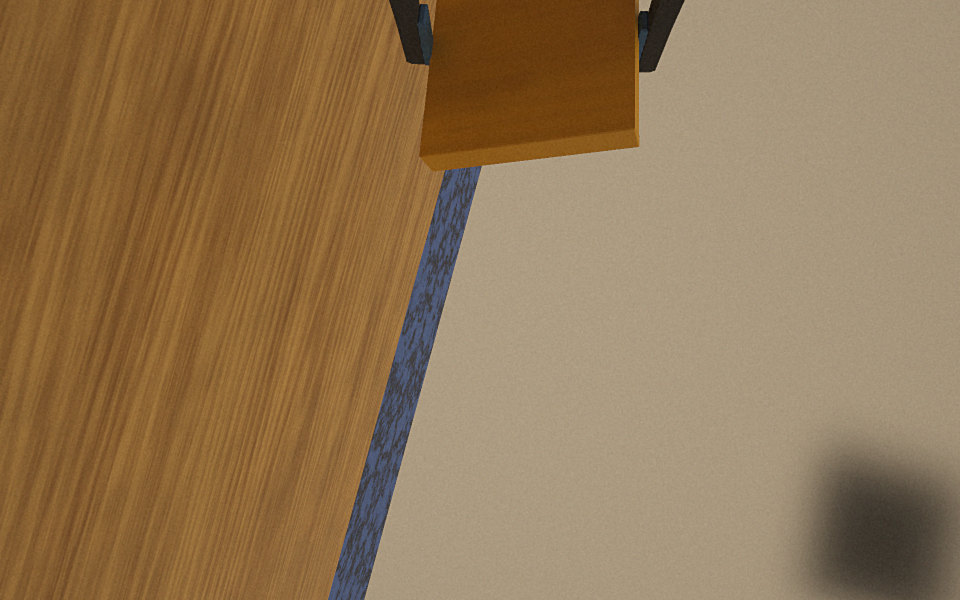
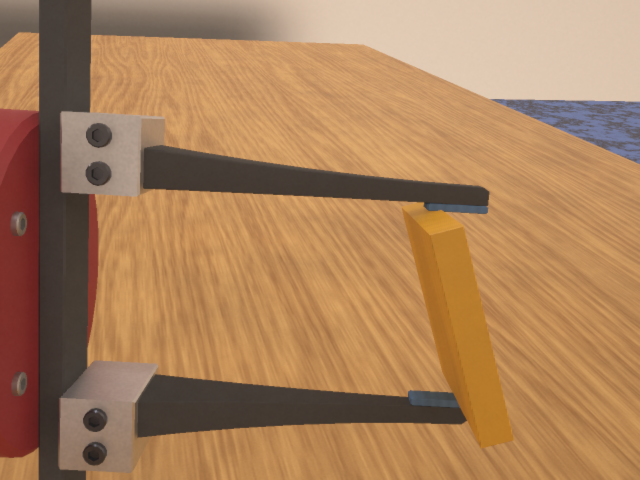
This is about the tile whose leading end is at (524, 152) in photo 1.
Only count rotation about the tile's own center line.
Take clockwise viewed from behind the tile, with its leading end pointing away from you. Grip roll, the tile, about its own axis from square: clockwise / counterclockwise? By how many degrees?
clockwise, 18 deg
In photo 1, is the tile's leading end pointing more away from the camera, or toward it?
toward
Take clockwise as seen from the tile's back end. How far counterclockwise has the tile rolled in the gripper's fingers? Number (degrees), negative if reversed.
-18
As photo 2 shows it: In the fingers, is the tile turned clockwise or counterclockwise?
counterclockwise
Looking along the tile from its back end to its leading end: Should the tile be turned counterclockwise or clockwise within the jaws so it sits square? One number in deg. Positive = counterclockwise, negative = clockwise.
+18
